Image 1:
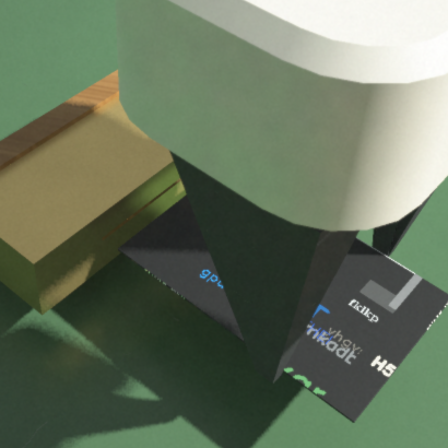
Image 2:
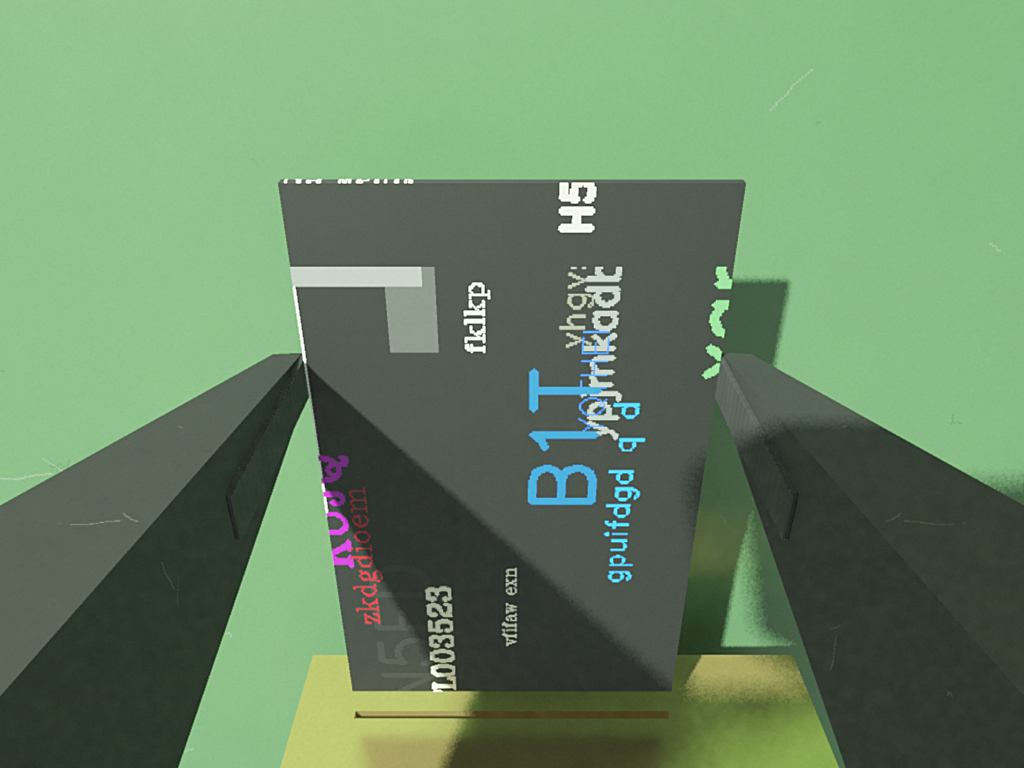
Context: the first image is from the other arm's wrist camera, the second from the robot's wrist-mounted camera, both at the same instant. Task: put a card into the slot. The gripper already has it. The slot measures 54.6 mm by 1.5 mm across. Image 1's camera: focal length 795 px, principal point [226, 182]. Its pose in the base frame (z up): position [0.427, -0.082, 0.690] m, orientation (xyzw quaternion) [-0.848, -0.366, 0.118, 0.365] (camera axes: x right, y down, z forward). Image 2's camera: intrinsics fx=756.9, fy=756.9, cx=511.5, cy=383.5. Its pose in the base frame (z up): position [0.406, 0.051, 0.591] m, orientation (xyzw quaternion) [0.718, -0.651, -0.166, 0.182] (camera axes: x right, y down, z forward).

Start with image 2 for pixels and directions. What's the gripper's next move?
It's lined up and straight, so push it straight in.
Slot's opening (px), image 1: [163, 192]
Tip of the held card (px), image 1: [177, 202]
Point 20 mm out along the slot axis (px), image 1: [209, 223]
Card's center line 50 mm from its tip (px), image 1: [302, 285]
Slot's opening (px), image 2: [512, 714]
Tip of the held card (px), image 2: [511, 690]
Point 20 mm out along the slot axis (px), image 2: [512, 631]
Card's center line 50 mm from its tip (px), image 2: [511, 442]
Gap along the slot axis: 6.1 mm
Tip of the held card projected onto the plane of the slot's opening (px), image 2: [511, 714]
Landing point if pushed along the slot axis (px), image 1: [163, 192]
